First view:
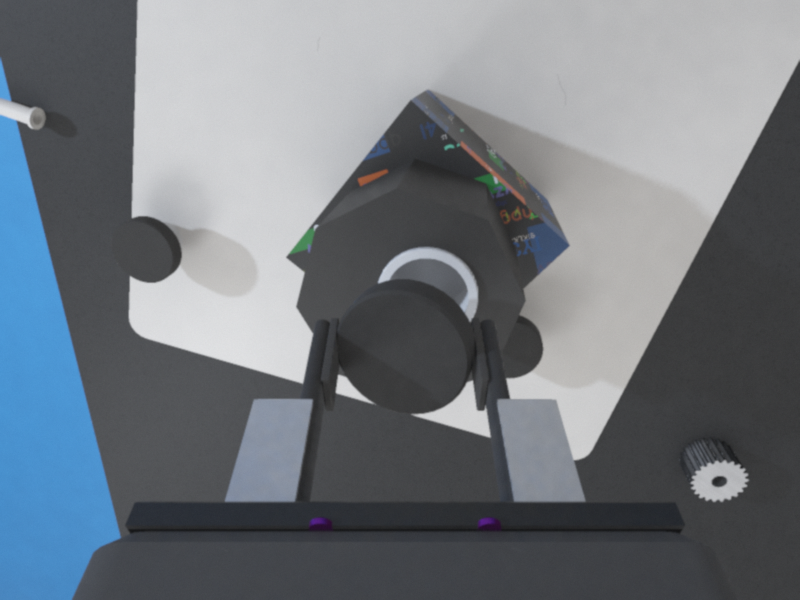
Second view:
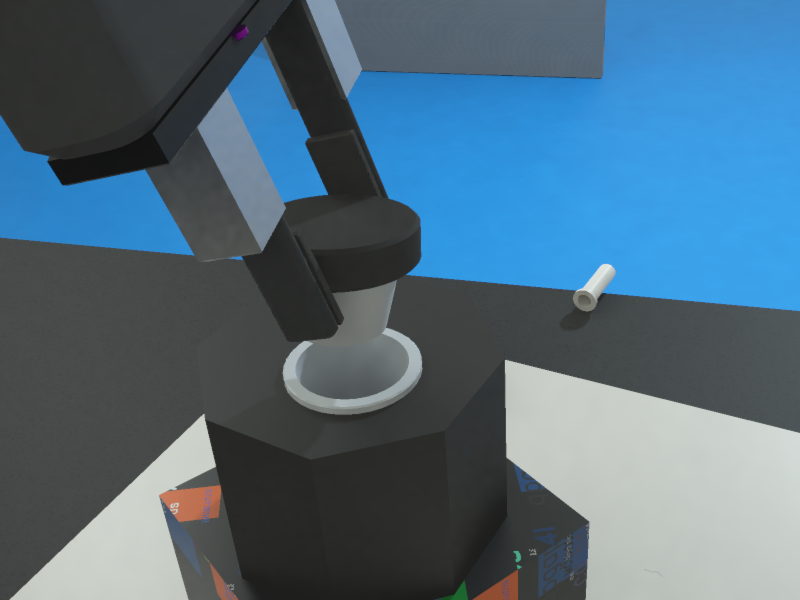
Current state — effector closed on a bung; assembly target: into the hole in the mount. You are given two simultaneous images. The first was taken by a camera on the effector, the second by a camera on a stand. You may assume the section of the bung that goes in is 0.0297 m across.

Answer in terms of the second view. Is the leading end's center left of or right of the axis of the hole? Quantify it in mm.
Left, 2 mm
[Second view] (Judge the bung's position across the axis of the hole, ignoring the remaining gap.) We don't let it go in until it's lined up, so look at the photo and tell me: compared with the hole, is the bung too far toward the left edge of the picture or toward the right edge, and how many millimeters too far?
Toward the left edge, 2 mm
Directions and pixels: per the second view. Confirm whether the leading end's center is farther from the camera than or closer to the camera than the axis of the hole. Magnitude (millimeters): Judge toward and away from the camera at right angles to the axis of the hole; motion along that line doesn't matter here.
Farther, 1 mm
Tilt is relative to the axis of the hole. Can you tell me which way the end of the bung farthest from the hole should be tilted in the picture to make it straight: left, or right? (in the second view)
Left
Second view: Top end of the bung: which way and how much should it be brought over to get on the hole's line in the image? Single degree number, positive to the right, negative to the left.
-3.4°
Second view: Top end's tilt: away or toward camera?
away
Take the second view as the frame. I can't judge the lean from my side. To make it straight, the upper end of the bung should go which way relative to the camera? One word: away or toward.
toward
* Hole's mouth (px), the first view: (426, 297)
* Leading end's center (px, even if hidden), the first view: (423, 316)
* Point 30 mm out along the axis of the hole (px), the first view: (418, 336)
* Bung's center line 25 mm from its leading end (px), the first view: (403, 350)
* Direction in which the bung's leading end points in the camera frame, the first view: [0.27, -0.40, 0.88]
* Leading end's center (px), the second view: (341, 325)
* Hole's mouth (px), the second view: (352, 363)
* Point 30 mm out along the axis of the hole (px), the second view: (340, 265)
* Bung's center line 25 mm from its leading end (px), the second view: (336, 234)
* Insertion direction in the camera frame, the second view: [0.07, 0.84, 0.54]
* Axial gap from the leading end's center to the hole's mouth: 12 mm
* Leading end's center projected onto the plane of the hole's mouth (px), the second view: (346, 362)
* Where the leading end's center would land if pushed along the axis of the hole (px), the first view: (426, 301)
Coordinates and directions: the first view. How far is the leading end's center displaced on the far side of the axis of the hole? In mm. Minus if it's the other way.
2
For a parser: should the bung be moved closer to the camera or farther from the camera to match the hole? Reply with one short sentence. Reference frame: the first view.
It should be moved closer to the camera.
